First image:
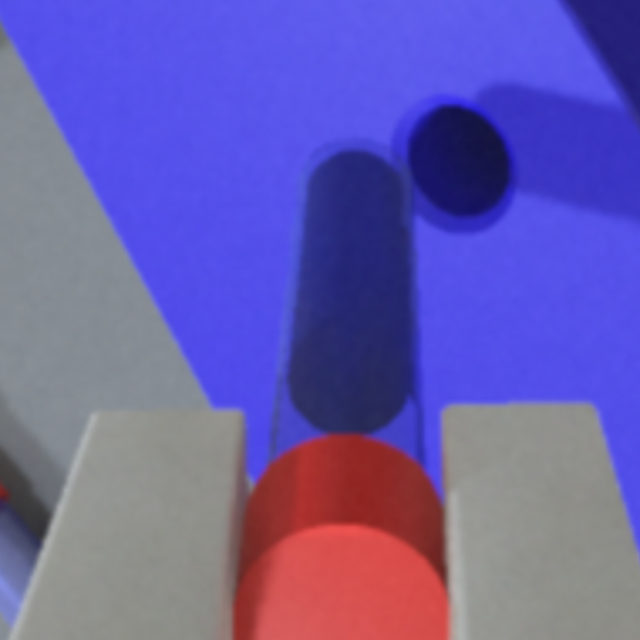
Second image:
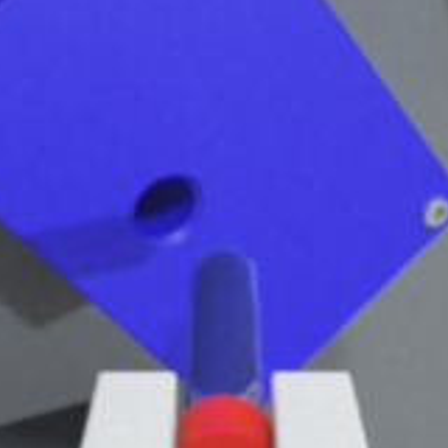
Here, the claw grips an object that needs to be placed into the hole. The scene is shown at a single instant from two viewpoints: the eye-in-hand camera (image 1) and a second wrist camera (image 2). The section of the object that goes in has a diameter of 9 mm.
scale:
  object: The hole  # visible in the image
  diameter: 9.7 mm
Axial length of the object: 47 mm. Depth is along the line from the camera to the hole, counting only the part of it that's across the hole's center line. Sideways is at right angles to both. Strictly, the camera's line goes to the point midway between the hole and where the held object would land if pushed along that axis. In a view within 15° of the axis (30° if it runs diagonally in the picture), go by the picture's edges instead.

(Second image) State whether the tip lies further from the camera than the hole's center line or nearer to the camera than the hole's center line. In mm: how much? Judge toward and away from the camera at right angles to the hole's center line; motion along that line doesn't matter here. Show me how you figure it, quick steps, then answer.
The second image: tip at (223, 271), hole at (168, 211)
The first image: tip at (355, 186), hole at (452, 164)
Let g be the gap along the axis, d the offset away from the second image's camera, and s the offset to the right in the second image
s ≈ -0.2 mm
In the second image it looks 11.1 mm out along the axis: 0.64 g + 0.77 d = 11.1
In the first image it looks -2.8 mm across the axis (down is positive): -1.0 d - 0.06 s = -2.8
Solving: g = 14.0 mm, d = 2.8 mm
So: further, 2.8 mm
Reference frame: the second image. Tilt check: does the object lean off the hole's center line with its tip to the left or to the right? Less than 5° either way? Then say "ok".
right
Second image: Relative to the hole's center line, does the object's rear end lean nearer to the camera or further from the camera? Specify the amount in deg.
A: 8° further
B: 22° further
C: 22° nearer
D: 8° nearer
C
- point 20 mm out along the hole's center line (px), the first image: (332, 249)
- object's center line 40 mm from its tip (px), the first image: (344, 534)
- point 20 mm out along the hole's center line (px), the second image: (236, 281)
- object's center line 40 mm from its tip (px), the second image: (223, 439)
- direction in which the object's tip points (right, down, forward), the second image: [0.00, -0.47, 0.88]
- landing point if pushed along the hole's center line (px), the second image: (177, 223)
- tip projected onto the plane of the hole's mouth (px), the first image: (436, 133)
